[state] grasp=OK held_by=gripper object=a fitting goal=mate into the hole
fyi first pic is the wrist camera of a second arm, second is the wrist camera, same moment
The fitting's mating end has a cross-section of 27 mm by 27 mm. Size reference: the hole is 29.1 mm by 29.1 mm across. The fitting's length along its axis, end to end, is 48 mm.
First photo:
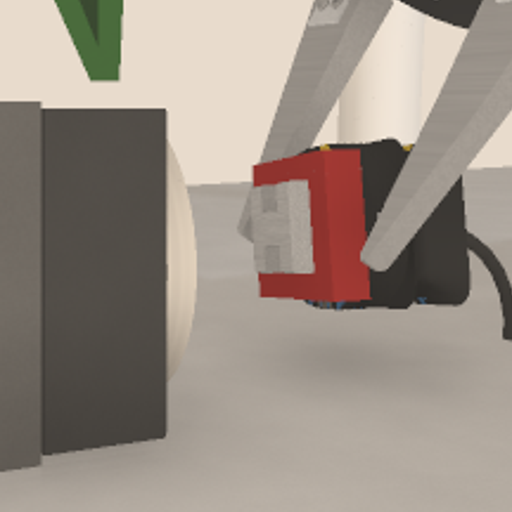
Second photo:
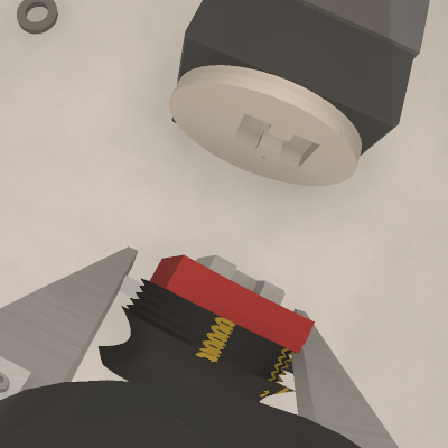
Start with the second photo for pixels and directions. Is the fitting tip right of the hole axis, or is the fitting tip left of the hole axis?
Right

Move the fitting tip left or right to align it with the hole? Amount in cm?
Left, 0.5 cm

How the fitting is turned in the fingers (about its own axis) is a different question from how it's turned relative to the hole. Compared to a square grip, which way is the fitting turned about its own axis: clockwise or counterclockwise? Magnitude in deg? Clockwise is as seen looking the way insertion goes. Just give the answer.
Clockwise, 9 degrees

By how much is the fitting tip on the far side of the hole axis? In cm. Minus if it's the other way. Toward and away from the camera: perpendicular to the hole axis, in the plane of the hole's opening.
0.2

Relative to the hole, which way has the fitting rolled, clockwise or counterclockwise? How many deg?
Clockwise, 9 degrees

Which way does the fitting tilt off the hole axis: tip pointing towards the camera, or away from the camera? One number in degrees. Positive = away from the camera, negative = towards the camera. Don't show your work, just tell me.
0

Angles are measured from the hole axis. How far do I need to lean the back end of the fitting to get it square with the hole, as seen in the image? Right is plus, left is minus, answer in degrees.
6°

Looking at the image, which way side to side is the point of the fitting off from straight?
Right
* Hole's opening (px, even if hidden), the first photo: (123, 234)
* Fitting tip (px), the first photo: (270, 228)
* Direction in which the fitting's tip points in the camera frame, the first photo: [-0.95, 0.00, -0.30]
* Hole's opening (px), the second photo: (273, 143)
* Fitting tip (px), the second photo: (239, 273)
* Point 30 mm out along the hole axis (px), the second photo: (246, 214)
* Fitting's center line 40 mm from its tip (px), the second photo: (188, 373)
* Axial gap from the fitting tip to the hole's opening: 5.1 cm
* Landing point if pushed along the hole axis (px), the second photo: (285, 149)
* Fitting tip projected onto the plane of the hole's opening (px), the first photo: (116, 237)

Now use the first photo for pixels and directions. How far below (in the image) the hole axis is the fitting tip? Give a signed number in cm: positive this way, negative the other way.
0.1

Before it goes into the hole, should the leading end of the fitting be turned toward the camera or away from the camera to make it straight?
toward

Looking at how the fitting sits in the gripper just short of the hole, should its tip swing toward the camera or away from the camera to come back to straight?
Its tip should swing 6° toward the camera.
